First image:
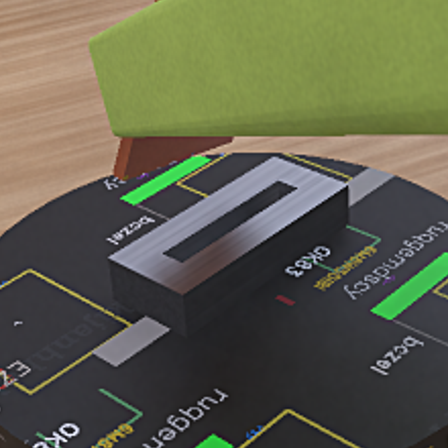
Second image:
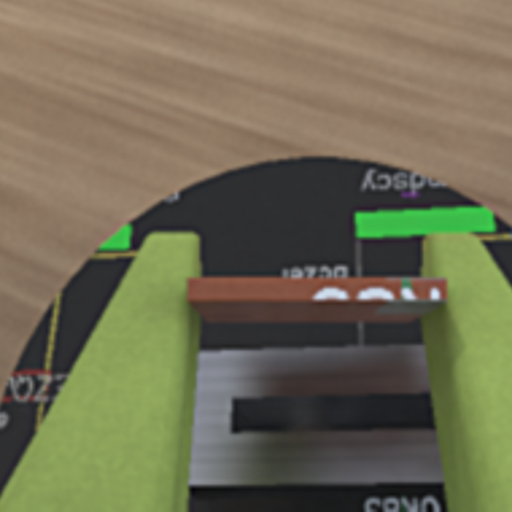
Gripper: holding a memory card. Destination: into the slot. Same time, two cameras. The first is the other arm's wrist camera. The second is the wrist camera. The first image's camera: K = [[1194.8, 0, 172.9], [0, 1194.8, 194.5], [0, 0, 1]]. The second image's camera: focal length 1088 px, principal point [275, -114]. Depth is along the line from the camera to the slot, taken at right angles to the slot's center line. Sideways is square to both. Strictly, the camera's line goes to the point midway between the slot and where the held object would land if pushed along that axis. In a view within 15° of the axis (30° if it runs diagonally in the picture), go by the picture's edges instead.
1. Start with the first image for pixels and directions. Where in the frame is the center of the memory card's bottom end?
[174, 158]
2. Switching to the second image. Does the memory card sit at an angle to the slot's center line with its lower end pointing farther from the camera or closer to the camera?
farther
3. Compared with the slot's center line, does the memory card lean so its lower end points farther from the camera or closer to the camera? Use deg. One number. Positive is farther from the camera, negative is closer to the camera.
18
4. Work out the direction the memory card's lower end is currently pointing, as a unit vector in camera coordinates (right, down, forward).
[0.00, 0.42, 0.91]
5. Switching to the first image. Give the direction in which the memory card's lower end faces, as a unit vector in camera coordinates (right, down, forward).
[-0.23, 0.81, 0.54]
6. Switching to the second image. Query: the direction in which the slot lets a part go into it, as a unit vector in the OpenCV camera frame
[0.17, 0.64, 0.75]
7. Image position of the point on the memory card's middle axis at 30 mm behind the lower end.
[316, 291]
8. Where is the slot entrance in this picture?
[337, 412]
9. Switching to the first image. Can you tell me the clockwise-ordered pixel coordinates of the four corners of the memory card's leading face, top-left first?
[112, 175], [222, 136], [231, 143], [122, 182]
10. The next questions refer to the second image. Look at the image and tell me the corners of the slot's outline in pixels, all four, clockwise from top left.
[231, 397], [445, 392], [448, 428], [230, 433]
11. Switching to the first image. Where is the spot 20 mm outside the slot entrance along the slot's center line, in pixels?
[224, 99]
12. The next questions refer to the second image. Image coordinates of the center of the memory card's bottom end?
[308, 312]
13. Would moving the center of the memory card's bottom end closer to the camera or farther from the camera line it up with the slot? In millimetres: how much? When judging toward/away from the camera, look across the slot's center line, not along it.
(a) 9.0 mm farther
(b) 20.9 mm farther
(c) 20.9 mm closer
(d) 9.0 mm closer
d
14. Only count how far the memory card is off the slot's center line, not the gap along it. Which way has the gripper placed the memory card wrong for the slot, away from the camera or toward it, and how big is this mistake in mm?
Away from the camera, 9.0 mm.
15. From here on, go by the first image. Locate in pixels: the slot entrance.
[232, 219]
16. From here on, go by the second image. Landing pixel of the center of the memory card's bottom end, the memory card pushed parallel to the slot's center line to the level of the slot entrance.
[318, 336]
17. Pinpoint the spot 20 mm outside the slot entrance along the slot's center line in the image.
[312, 360]
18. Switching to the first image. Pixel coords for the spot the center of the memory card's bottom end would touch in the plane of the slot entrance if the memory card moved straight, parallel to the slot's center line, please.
[179, 207]
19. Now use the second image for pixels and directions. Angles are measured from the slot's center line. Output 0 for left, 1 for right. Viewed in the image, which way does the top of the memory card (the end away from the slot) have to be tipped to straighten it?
0
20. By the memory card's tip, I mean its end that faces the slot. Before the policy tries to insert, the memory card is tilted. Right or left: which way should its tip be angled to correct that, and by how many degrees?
Right, 3 degrees
